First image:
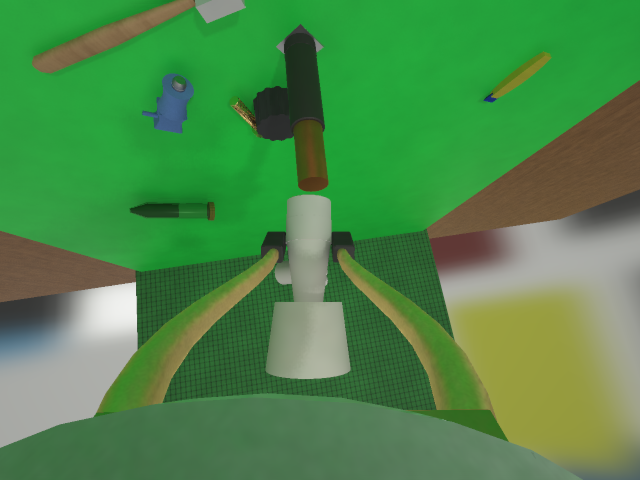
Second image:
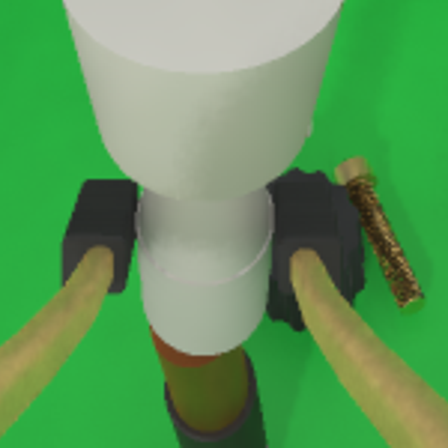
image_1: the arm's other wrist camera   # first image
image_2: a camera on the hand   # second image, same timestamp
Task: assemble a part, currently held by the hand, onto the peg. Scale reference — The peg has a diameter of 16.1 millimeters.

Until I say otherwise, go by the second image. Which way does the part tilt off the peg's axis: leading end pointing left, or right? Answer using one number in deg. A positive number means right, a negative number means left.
-7

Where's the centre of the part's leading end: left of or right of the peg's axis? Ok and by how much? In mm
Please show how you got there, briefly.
Leading end at [205, 288], peg at [192, 317]
Gap along the axis ≈ 8.7 mm
Pushed straight on, it lands at [209, 308]
Its miss has a component of 18.9 px right
Scale that way ≈ 5.51 px/mm
Offset = 18.9 / 5.51 = 3.4 mm
Answer: right, 3.4 mm

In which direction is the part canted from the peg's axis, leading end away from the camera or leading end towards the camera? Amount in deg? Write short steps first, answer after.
Leading end at [205, 288]
50 mm back along its center line: [204, 106]
If it were straight, that would be at [172, 144]
The difference has a component of 28.9 px away from the camera
At about 6.17 px/mm, that's 28.9 / 6.17 = 4.7 mm
Its tail end leans asin(4.7 / 50) = 5° that way, so its leading end points towards the camera
Answer: towards, 5 deg
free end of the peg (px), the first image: [313, 184]
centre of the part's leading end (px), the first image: [308, 201]
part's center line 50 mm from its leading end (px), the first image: [308, 299]
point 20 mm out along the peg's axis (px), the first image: [316, 220]
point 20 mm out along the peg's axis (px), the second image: [180, 270]
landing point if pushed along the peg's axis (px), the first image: [307, 186]

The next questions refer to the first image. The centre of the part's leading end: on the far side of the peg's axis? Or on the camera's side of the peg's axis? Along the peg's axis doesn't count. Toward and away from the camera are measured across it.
far side
